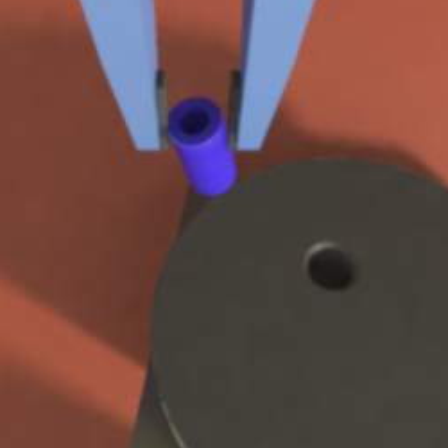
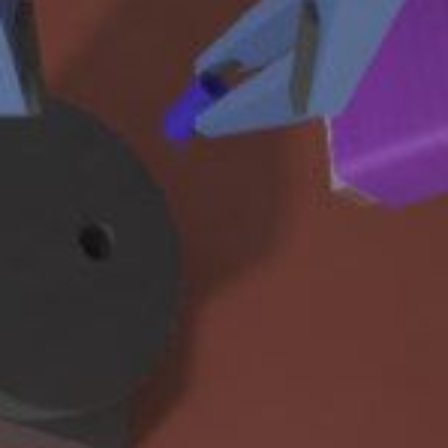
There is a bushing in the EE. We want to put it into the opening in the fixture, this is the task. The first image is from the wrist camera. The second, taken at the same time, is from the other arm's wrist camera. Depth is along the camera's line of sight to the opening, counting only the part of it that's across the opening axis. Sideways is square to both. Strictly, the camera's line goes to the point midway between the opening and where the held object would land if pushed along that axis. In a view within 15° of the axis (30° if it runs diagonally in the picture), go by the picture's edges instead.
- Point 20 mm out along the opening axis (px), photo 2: (129, 225)
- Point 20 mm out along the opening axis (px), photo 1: (347, 234)
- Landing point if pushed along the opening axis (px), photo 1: (210, 236)
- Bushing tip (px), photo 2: (176, 128)
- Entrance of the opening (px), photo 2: (96, 240)
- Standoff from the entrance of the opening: 34 mm

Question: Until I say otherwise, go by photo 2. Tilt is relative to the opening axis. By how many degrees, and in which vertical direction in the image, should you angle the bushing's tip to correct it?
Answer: 14° up

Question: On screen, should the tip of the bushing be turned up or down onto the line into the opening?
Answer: up
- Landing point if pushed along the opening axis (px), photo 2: (121, 159)
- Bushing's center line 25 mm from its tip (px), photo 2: (211, 89)
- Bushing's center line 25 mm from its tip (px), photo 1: (195, 124)
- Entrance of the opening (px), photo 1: (331, 266)
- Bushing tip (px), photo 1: (212, 173)

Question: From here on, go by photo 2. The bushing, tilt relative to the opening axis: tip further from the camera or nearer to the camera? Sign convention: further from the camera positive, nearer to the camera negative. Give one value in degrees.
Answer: 3

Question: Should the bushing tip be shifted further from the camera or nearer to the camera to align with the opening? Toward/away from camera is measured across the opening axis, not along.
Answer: Nearer

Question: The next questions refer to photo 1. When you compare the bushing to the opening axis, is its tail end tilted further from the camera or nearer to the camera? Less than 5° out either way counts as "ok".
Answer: Nearer

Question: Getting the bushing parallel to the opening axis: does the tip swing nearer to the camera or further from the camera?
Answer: Nearer
